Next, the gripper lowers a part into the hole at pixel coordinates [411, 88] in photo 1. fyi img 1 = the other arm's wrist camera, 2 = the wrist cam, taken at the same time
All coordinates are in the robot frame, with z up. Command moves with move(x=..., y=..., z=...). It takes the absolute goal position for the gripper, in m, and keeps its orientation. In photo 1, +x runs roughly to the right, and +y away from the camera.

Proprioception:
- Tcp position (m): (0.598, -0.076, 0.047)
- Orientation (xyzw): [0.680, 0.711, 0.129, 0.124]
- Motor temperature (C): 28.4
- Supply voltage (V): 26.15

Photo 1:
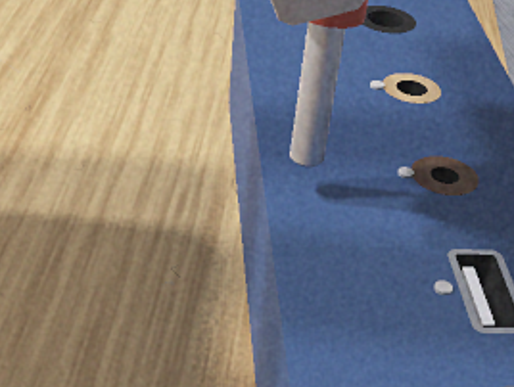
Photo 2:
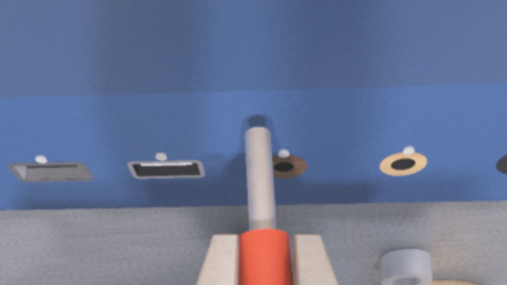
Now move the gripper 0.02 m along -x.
move(x=0.578, y=-0.076, z=0.047)

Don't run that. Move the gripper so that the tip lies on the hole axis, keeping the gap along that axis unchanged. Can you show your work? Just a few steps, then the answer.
Now at (0.598, -0.076, 0.047)
Move by (0.016, 0.028, 0.000)
x: 0.598 + 0.016 = 0.614
y: -0.076 + 0.028 = -0.048
z: 0.047 + 0.000 = 0.047
=> move(x=0.614, y=-0.048, z=0.047)
